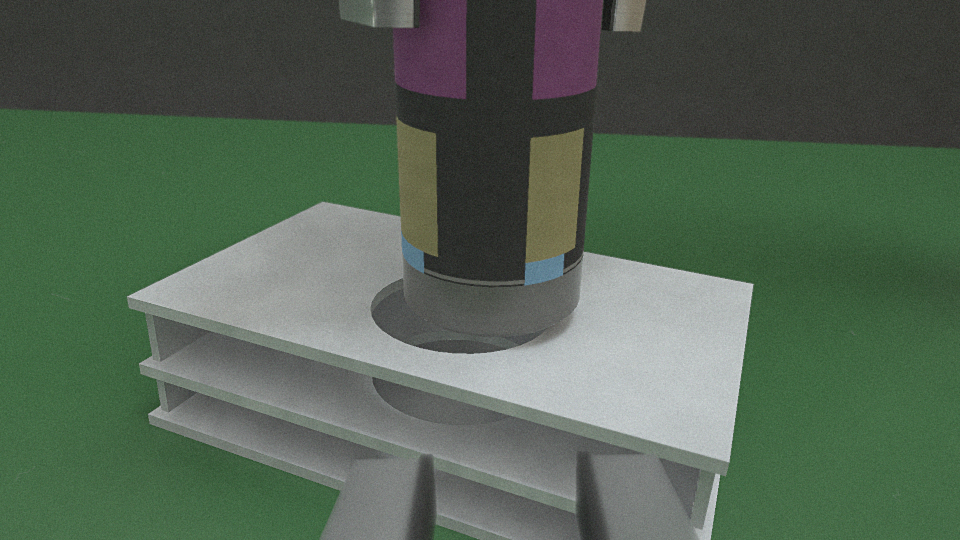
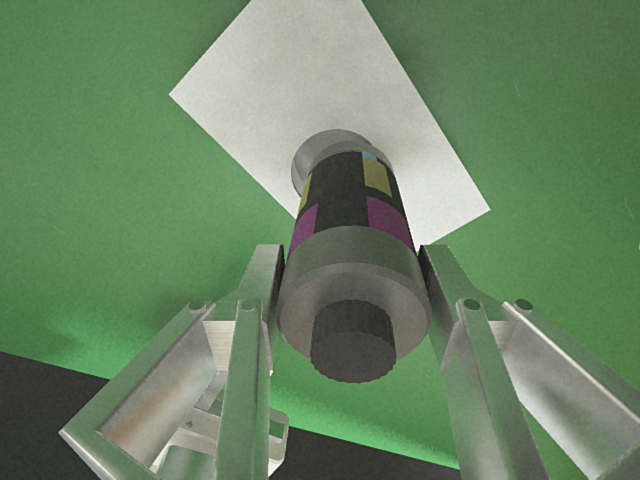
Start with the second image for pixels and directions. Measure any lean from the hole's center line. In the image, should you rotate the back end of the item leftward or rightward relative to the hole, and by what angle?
Rightward, 2°

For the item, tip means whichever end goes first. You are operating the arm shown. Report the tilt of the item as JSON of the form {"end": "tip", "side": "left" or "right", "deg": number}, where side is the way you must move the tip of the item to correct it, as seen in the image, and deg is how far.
{"end": "tip", "side": "left", "deg": 2}

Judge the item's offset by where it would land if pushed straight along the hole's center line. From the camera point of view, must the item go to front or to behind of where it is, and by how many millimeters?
To front, 4 mm

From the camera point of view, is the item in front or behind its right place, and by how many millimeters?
Behind, 4 mm

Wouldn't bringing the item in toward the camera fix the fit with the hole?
Yes

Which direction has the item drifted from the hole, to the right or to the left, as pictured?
It has drifted to the right.
